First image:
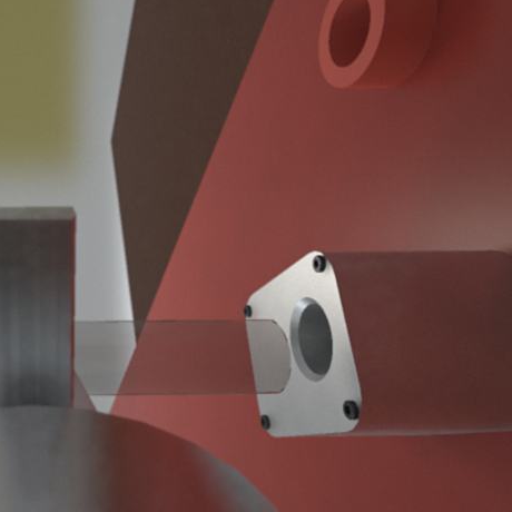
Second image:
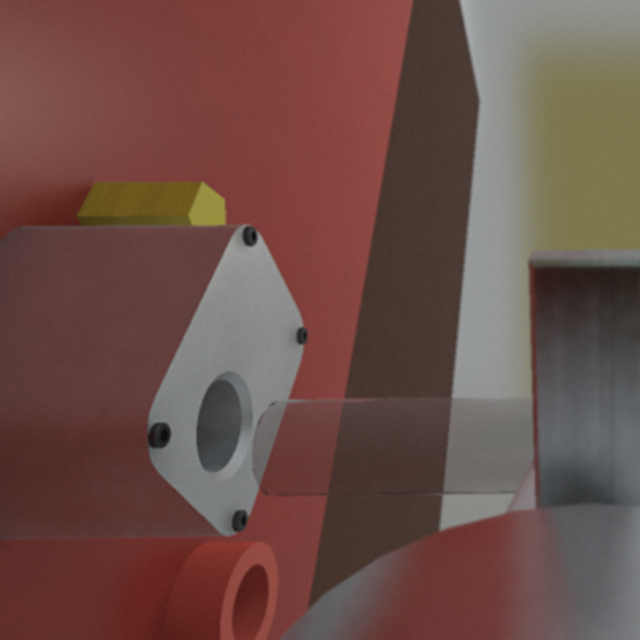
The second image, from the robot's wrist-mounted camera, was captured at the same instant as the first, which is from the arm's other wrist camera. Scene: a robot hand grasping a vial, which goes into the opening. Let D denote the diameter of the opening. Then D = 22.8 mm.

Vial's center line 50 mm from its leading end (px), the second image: (488, 445)
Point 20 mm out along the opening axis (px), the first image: (248, 339)
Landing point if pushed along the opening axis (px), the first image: (330, 355)
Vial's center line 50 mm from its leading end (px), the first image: (109, 357)
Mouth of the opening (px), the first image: (309, 338)
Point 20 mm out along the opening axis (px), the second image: (307, 424)

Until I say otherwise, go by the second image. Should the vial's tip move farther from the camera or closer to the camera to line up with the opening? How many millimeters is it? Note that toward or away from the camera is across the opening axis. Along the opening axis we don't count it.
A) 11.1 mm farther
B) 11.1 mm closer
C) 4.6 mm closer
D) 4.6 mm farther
A
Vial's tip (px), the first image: (275, 355)
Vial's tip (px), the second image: (272, 447)

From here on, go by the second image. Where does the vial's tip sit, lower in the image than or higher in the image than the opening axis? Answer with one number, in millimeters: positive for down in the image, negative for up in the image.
5.3

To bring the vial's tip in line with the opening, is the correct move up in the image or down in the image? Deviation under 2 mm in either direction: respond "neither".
Up
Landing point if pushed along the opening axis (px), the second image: (199, 448)
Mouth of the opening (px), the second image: (226, 425)
